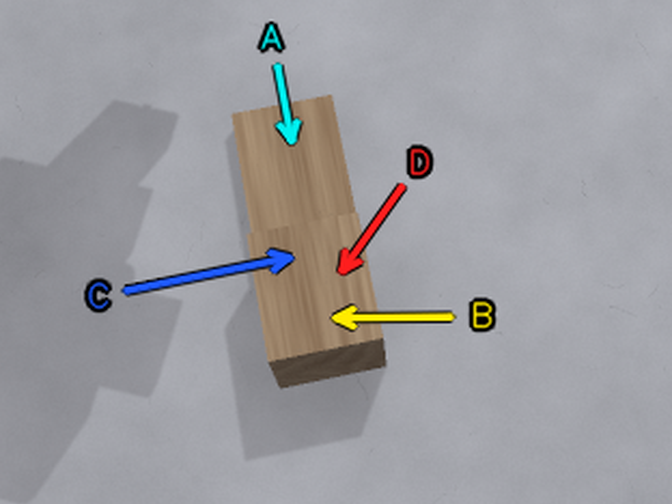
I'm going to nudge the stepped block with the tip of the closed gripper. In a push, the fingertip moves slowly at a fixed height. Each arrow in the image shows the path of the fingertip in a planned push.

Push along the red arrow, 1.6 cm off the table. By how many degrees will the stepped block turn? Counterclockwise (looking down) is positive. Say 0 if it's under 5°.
-16
